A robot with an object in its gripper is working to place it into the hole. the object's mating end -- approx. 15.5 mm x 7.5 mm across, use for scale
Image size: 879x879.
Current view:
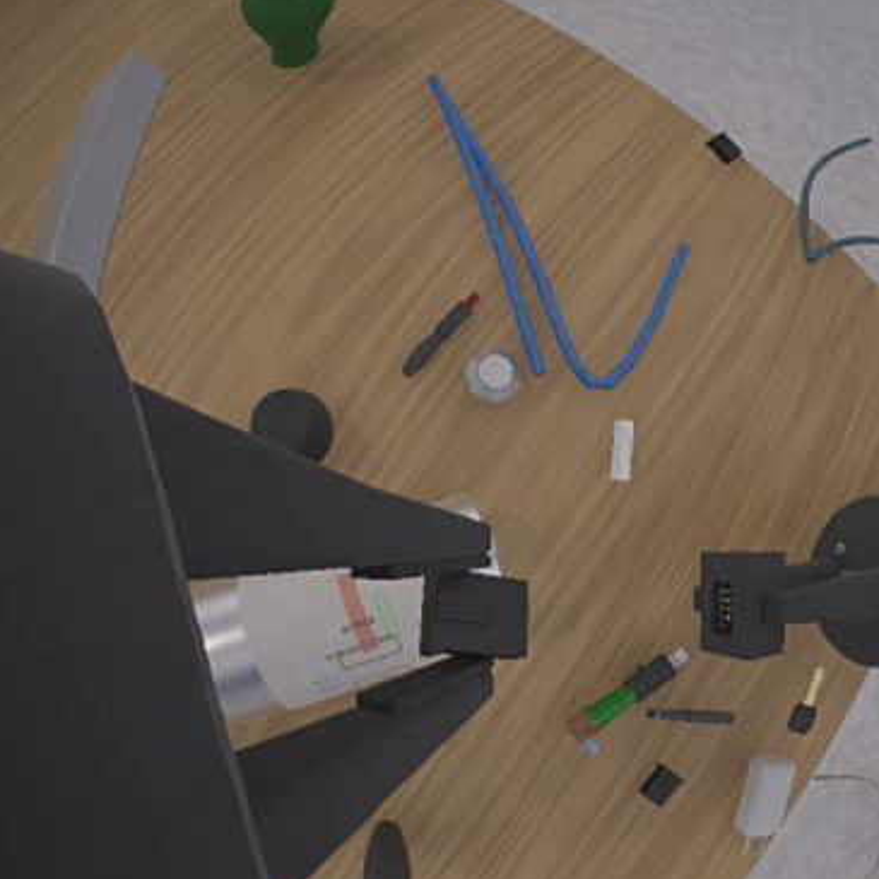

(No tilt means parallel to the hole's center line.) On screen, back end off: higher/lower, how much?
Higher, 10.1°

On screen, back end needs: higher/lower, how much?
Lower, 10.1°

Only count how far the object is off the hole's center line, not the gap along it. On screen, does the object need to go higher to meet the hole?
No

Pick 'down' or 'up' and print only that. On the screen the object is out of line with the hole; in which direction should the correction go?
down

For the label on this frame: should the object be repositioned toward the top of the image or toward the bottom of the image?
Bottom

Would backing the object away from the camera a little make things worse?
No

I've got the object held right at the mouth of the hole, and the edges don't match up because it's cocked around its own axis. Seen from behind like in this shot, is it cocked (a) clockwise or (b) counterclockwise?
b

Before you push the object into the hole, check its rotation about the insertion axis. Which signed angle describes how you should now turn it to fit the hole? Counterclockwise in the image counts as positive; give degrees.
-16.2°

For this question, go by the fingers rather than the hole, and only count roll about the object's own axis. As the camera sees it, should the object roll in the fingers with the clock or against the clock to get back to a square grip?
with the clock

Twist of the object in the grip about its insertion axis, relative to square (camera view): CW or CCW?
CCW
